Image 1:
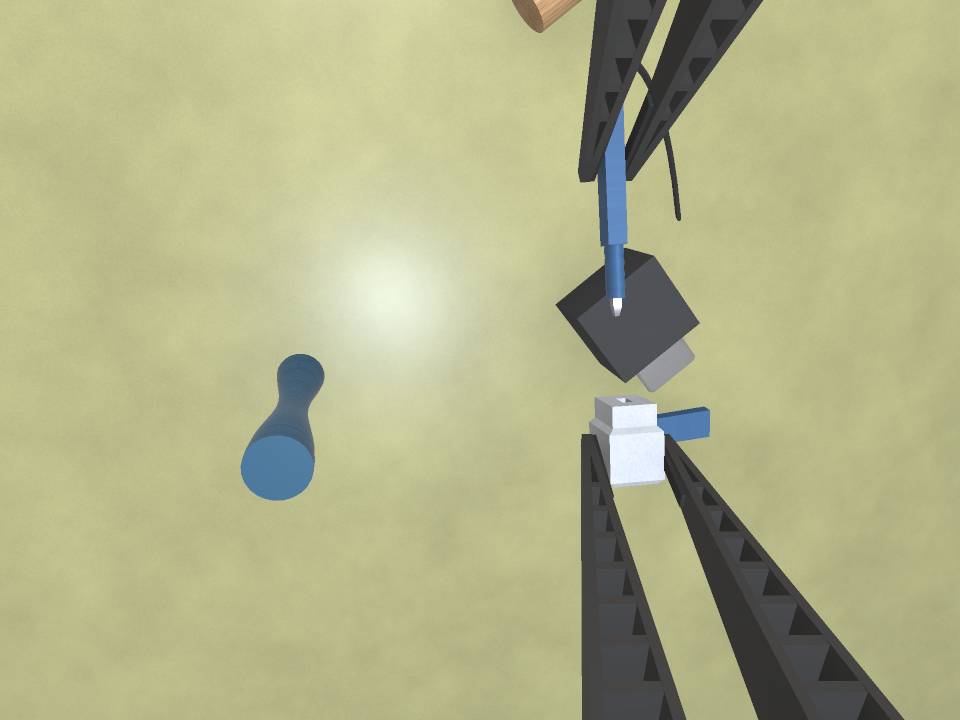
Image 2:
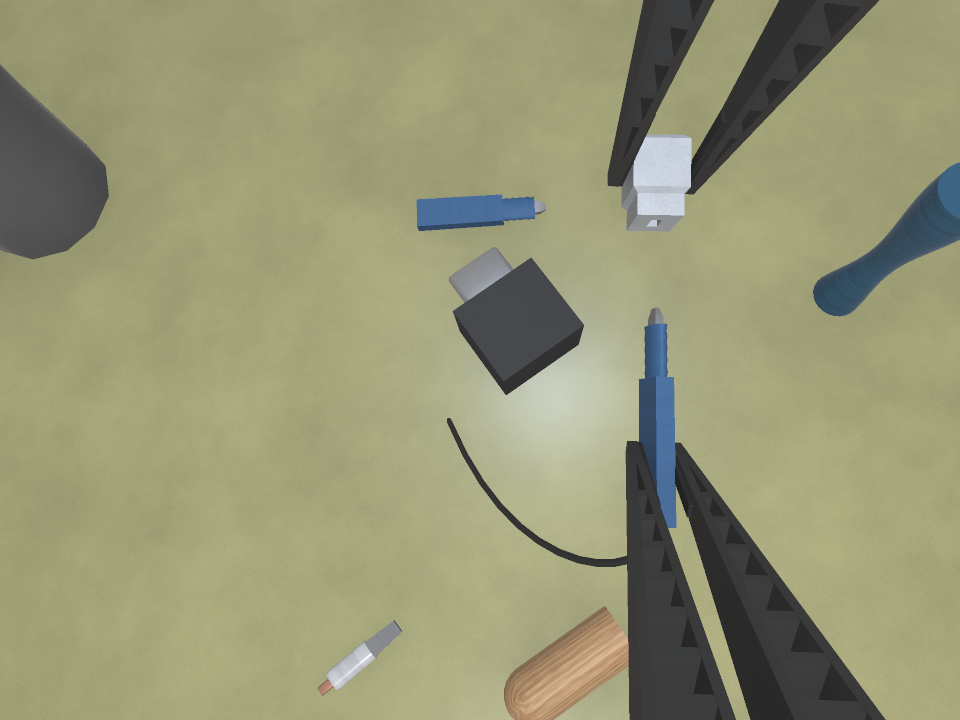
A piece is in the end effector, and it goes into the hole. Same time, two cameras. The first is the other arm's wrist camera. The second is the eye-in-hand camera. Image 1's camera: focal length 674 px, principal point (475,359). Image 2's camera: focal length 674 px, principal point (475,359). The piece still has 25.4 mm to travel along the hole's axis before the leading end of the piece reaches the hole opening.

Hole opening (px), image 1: (624,400)
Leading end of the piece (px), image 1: (616,315)
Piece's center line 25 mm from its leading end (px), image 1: (613,231)
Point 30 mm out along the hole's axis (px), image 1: (622,300)
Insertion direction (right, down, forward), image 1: [0.05, 0.99, 0.12]
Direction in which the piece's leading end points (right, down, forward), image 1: [0.06, 0.99, 0.12]
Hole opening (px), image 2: (654,223)
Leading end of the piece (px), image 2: (655,308)
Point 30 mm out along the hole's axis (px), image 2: (653,322)
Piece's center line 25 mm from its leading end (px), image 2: (656,391)
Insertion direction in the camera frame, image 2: [0.03, -1.00, 0.08]
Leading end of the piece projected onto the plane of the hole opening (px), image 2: (656,225)
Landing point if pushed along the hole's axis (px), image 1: (618,399)

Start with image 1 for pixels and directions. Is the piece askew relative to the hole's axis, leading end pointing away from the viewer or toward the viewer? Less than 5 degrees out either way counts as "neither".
neither

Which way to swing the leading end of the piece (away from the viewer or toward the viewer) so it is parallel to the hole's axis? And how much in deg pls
0 degrees

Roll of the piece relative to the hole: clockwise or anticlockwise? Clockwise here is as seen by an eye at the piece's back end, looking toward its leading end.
Clockwise

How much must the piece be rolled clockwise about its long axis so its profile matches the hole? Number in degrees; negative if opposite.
-8

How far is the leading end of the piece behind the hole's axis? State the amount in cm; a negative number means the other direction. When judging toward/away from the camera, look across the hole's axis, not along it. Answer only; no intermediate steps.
+0.20

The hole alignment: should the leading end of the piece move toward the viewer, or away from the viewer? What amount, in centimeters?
Toward, 0.20 cm

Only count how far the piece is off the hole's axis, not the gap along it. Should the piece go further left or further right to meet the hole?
right

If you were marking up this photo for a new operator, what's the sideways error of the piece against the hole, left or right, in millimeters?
Left, 1.9 mm

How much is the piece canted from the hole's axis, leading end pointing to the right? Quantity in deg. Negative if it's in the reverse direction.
+1
